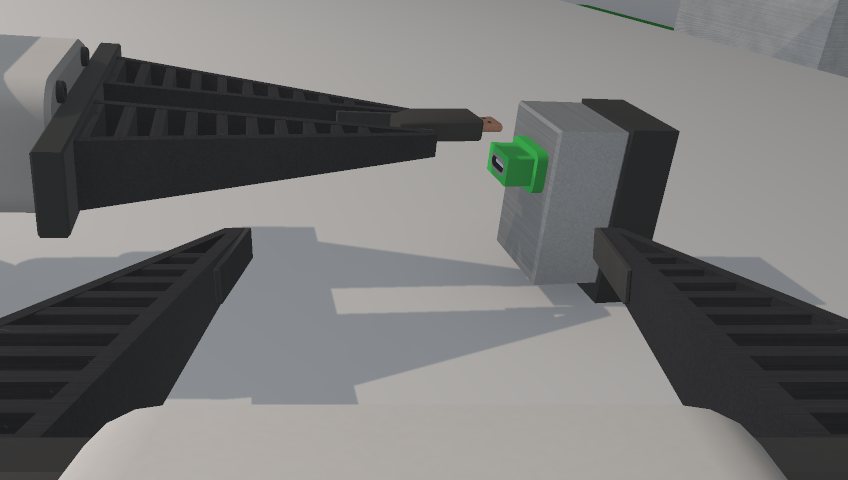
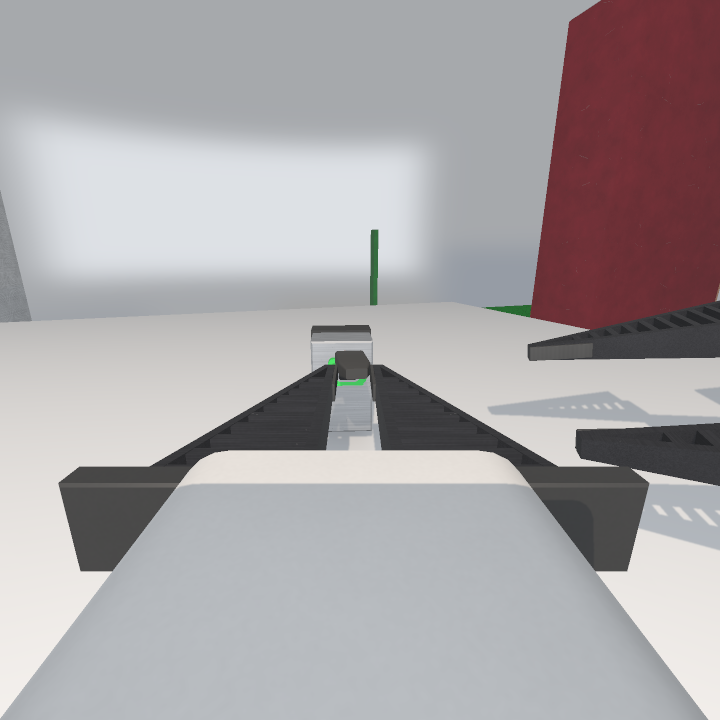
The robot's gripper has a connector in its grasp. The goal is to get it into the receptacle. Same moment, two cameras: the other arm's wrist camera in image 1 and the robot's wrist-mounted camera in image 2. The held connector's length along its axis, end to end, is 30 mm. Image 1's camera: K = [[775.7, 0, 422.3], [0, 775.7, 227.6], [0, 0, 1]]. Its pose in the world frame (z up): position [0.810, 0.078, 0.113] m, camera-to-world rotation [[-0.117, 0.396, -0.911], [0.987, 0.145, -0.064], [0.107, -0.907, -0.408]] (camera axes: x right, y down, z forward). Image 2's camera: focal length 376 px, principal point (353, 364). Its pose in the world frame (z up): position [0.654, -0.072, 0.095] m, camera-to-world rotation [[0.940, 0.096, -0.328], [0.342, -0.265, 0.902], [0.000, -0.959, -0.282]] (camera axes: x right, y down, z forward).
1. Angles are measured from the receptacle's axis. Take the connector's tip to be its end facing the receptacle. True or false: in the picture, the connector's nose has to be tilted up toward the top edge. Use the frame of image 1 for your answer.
False
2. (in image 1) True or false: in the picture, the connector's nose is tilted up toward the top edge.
True
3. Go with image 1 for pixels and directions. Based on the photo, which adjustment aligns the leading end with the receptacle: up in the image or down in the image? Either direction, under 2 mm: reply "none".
down
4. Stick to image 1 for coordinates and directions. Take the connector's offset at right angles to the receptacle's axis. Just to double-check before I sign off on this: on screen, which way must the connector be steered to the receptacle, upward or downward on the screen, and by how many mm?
Downward, 11.3 mm
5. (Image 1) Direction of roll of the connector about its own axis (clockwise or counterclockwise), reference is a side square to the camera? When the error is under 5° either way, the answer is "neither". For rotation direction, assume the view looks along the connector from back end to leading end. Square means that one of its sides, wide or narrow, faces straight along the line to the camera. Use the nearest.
clockwise
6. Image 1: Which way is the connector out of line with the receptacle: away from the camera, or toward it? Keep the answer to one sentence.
It is out of line toward the camera.
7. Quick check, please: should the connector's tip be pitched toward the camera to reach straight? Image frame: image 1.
Yes
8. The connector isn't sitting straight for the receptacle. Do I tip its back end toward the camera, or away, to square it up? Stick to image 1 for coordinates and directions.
Away
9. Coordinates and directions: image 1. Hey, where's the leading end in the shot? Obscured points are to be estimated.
(496, 124)
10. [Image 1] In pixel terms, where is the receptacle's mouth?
(497, 163)
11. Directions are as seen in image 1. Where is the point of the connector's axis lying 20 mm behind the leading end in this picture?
(431, 124)
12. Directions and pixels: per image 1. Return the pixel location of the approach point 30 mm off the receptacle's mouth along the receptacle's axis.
(397, 163)
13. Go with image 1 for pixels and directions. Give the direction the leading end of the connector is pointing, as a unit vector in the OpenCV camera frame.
[0.93, -0.06, 0.36]
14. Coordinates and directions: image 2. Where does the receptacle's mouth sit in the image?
(347, 376)
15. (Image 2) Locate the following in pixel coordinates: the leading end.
(347, 353)
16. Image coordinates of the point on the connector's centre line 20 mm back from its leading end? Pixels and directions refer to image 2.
(353, 365)
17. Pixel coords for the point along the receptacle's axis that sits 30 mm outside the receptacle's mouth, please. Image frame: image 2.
(350, 401)
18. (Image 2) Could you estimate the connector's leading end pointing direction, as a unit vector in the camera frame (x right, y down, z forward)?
[-0.13, -0.28, 0.95]
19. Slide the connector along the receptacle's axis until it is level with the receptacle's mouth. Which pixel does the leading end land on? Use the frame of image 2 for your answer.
(347, 352)
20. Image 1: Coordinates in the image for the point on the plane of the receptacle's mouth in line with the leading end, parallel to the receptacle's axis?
(503, 124)
